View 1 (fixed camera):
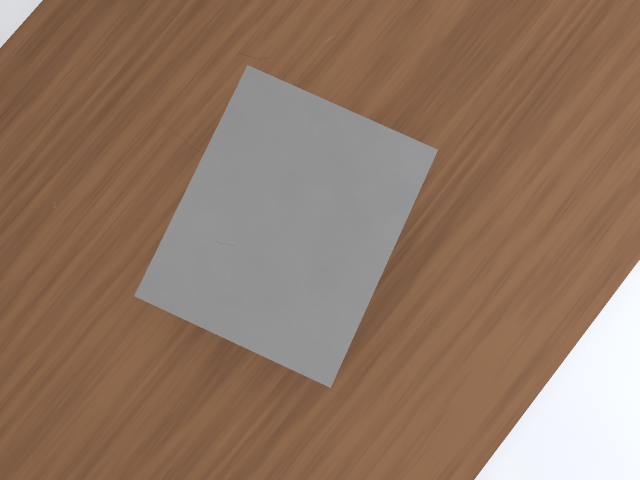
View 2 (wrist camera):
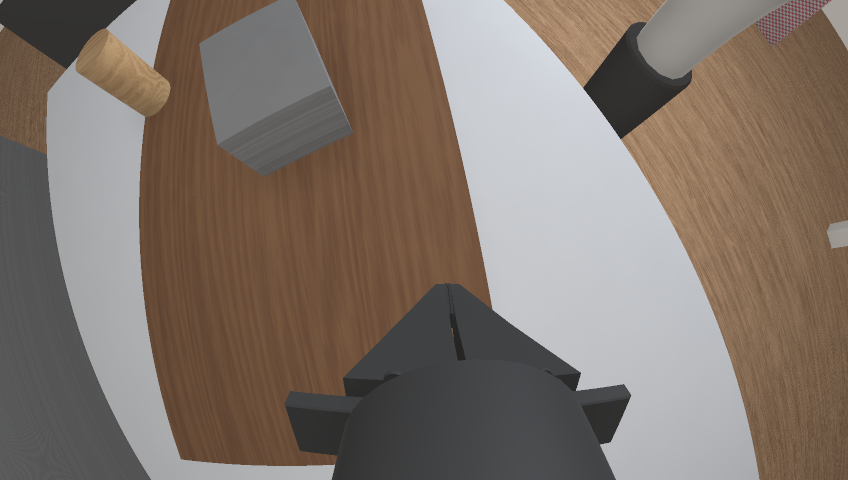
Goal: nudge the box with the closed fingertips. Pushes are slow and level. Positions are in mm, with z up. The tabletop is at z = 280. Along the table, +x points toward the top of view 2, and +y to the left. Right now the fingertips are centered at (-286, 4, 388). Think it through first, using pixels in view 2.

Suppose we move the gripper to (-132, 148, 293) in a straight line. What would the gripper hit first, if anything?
Path of the gripper's tip: (447, 289) to (274, 107)
Height above the table: 108 mm to 13 mm
After 166 mm, a finger hits the box at (294, 133).
Answer: The box
